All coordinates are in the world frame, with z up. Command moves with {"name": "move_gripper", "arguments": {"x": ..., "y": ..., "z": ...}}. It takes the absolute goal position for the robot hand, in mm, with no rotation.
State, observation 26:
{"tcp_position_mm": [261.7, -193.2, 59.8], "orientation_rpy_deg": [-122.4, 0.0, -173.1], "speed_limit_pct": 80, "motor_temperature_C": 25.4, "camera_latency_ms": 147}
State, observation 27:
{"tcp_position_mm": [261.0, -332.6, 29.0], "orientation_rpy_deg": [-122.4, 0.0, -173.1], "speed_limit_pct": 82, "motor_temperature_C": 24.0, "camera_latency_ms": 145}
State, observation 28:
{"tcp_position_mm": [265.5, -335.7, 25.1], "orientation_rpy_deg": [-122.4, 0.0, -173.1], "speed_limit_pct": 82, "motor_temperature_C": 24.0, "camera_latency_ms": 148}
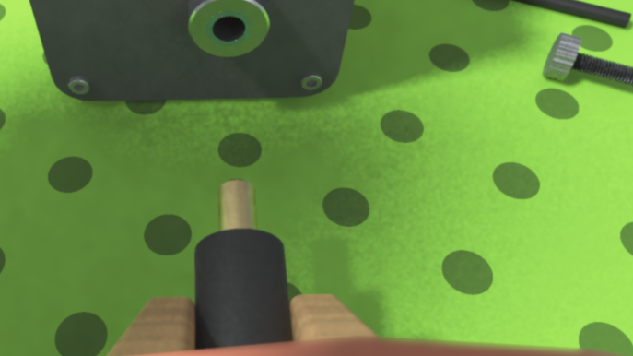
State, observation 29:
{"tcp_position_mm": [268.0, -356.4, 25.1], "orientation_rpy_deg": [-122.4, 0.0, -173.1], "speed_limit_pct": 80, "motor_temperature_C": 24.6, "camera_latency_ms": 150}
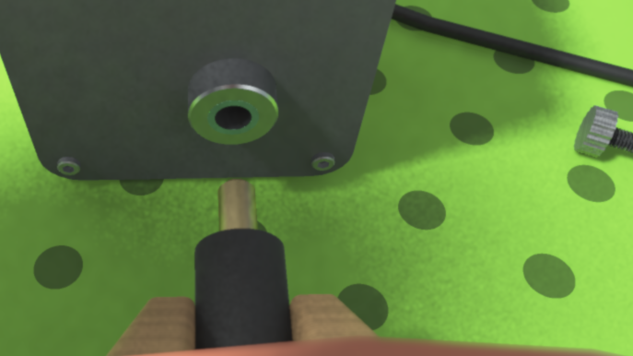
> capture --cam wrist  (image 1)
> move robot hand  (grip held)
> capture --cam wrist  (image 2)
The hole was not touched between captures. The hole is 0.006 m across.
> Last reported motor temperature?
24.6 C

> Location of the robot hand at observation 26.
[261.7, -193.2, 59.8]
